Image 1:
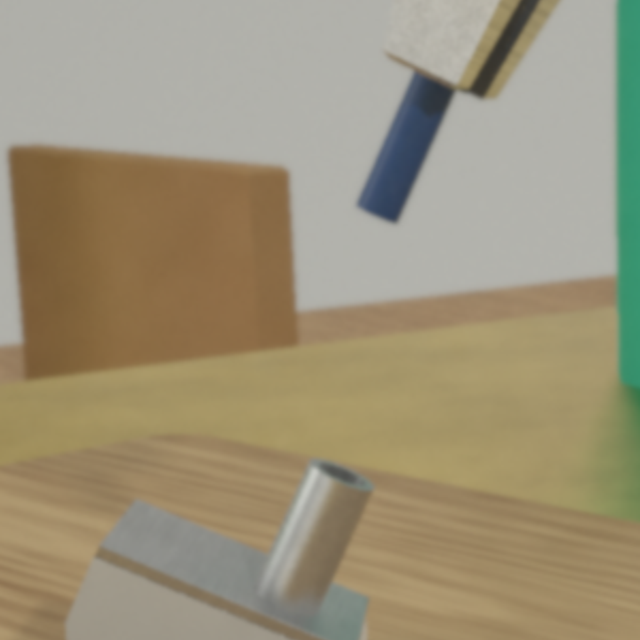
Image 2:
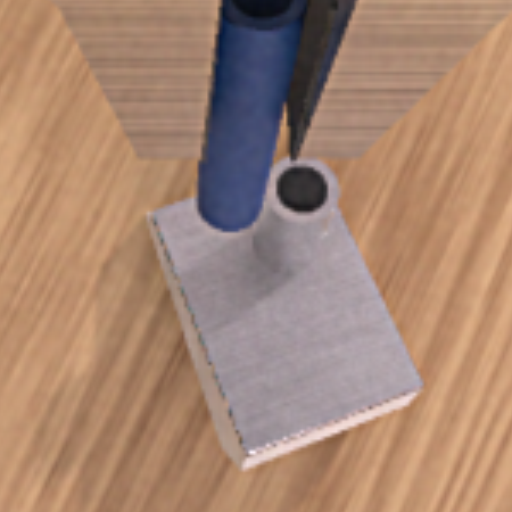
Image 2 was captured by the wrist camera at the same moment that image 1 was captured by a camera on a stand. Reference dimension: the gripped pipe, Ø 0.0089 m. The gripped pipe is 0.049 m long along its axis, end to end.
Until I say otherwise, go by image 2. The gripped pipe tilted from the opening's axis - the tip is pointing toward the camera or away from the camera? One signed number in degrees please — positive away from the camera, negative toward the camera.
0
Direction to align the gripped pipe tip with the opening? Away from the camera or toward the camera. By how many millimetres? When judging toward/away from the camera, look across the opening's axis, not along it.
Away, 24 mm
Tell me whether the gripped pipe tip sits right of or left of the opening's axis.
Left
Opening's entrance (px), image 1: [342, 474]
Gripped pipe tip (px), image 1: [376, 214]
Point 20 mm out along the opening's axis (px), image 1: [384, 378]
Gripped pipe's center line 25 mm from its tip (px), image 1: [428, 96]
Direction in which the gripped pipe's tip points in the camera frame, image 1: [-0.42, 0.90, 0.15]
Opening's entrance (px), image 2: [302, 189]
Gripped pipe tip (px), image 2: [229, 200]
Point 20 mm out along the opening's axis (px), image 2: [316, 139]
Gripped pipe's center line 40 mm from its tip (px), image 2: [253, 44]
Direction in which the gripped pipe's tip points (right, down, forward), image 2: [-0.01, 0.47, 0.88]
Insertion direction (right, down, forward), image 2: [-0.01, 0.47, 0.88]
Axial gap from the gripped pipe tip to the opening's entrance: 45 mm
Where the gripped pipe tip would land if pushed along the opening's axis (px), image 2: [213, 304]
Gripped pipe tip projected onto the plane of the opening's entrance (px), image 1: [286, 420]
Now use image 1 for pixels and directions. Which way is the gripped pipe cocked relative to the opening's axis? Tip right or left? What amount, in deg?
0°
